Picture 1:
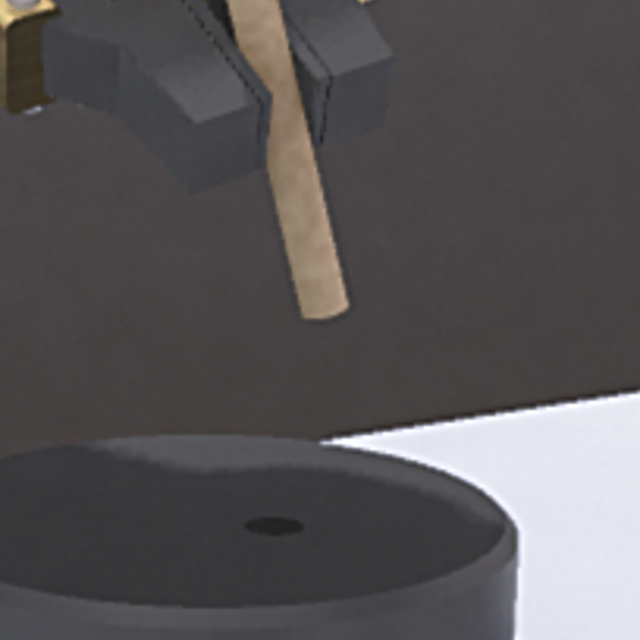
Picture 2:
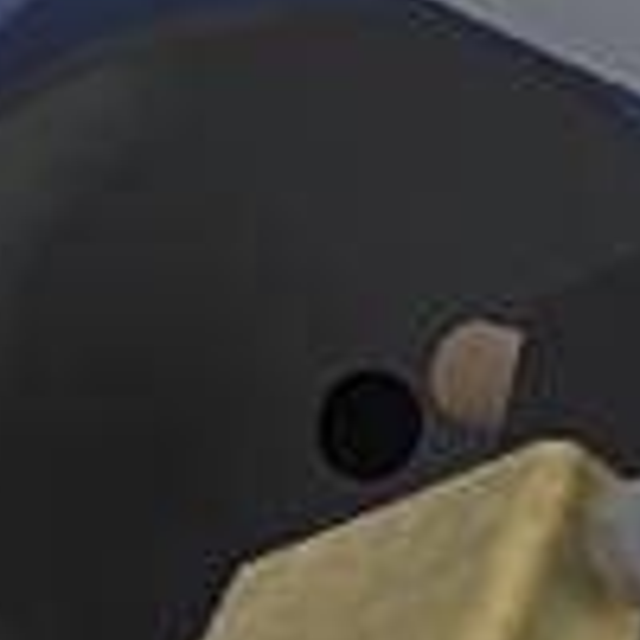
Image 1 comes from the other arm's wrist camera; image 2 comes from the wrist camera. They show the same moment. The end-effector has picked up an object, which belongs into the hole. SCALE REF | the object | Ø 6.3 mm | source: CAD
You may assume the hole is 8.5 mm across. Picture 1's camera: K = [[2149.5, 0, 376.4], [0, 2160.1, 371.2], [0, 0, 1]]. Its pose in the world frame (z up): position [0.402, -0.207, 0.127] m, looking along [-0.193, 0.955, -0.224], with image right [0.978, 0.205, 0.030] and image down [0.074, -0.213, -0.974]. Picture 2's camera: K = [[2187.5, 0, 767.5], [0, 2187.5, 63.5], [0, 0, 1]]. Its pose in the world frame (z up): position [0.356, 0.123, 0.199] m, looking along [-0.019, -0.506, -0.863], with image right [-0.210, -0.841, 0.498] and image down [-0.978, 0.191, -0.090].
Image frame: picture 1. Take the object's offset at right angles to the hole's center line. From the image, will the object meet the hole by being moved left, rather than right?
Yes
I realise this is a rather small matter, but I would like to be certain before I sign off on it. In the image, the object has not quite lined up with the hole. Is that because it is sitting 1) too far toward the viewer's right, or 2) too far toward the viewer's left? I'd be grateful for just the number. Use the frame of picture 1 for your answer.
1
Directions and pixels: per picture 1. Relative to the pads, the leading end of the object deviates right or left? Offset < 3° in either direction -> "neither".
neither
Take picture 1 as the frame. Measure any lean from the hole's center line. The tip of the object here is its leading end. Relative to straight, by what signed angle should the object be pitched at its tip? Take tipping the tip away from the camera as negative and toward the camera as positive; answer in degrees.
+8°
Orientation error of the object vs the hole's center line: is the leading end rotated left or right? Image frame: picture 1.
right
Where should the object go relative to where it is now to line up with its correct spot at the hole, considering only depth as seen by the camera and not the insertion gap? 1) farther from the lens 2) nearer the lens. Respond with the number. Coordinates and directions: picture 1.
2
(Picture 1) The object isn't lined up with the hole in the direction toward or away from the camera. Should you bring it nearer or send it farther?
Nearer
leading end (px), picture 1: [325, 309]
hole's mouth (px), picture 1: [274, 526]
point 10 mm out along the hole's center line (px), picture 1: [275, 456]
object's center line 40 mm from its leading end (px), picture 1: [258, 23]
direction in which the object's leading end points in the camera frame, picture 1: [0.21, 0.91, 0.35]
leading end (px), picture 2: [473, 372]
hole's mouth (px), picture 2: [370, 425]
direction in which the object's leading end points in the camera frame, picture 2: [-0.68, -0.08, 0.73]
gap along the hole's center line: 30.3 mm
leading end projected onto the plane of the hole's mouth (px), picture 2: [319, 359]
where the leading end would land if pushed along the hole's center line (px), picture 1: [319, 524]
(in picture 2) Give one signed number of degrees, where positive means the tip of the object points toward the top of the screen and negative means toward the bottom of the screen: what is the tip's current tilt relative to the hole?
7
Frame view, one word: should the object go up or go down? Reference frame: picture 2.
down
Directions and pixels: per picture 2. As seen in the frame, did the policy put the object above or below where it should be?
Above
